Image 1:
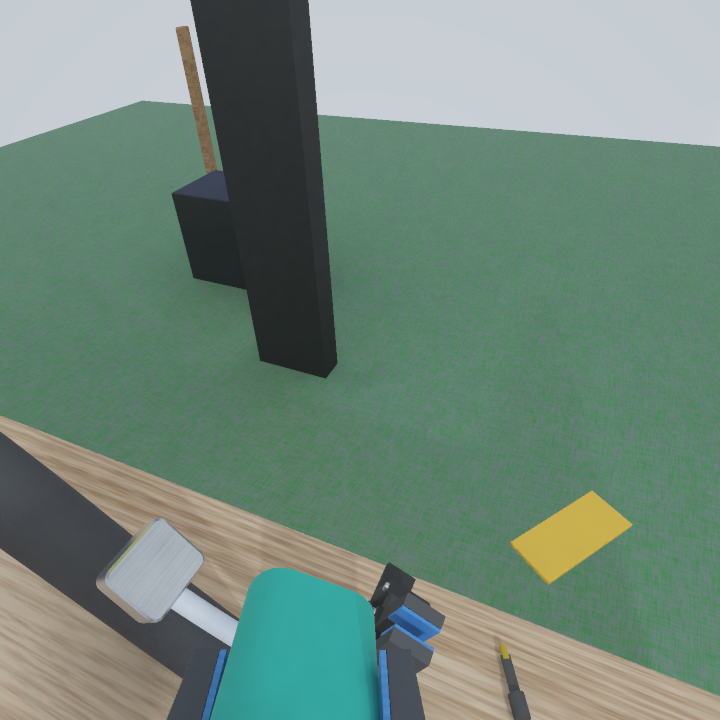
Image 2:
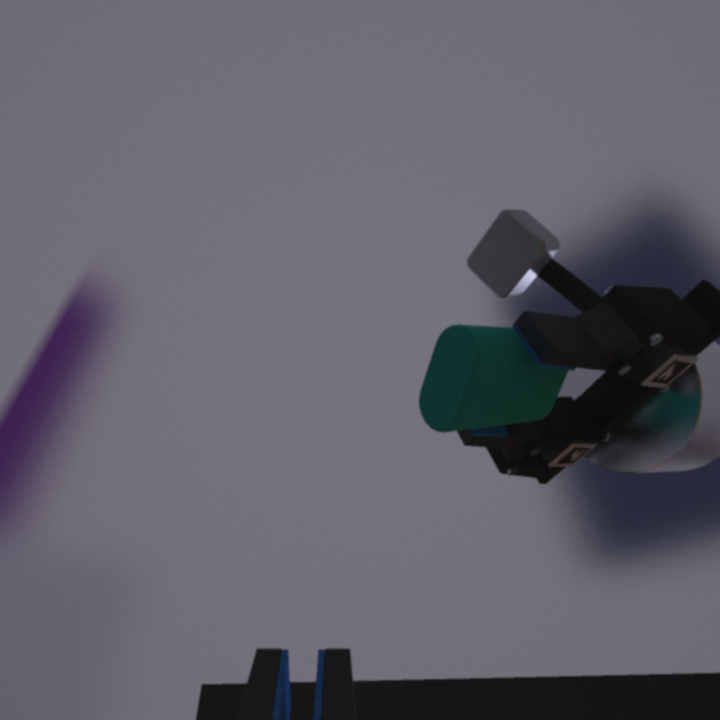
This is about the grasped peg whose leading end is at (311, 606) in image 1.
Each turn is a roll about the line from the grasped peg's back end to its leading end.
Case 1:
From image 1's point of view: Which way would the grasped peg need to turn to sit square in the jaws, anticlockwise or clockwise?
anticlockwise

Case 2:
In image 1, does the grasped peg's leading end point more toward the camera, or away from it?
away

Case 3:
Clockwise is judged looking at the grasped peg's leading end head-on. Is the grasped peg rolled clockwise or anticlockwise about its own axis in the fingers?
anticlockwise
